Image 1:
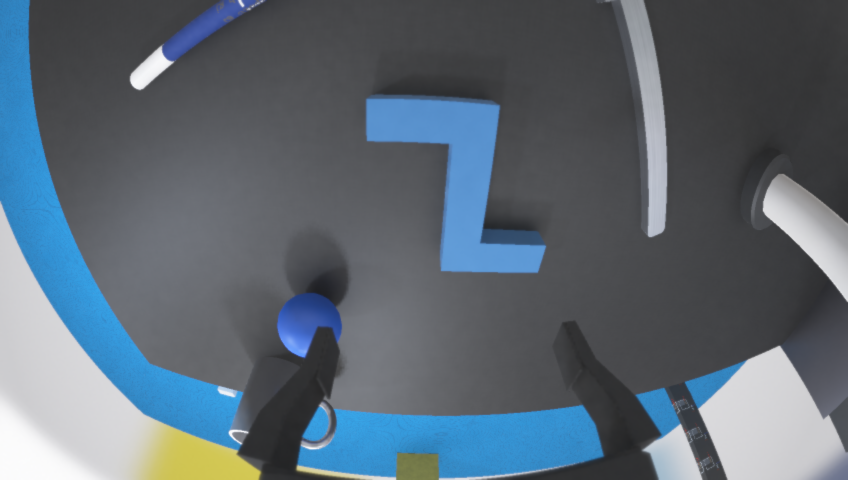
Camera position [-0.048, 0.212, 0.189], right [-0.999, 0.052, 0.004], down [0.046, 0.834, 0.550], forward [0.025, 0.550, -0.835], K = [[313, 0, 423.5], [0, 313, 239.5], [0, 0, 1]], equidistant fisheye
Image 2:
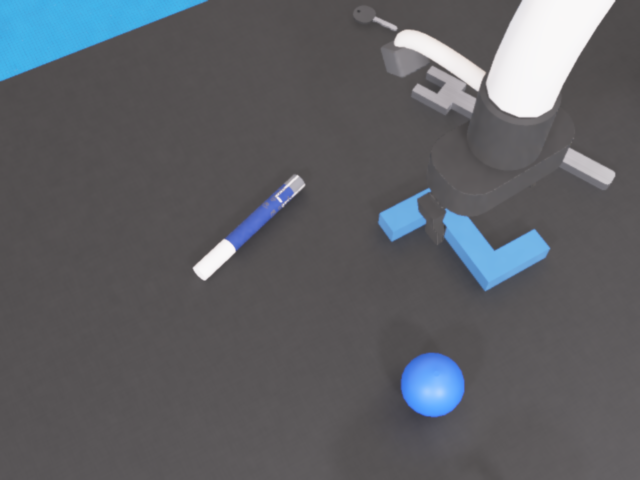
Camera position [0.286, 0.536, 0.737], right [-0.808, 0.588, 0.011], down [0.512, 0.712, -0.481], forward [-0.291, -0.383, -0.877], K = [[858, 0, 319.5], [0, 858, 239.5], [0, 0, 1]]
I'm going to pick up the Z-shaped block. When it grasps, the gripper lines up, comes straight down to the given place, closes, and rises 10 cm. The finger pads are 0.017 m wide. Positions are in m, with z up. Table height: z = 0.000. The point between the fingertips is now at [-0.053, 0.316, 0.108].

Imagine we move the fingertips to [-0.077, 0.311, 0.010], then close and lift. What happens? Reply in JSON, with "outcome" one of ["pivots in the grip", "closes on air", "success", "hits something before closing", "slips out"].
{"outcome": "success"}

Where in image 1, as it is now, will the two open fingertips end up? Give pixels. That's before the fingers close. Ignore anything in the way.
[402, 214] and [543, 214]

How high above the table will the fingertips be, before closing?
0.010 m
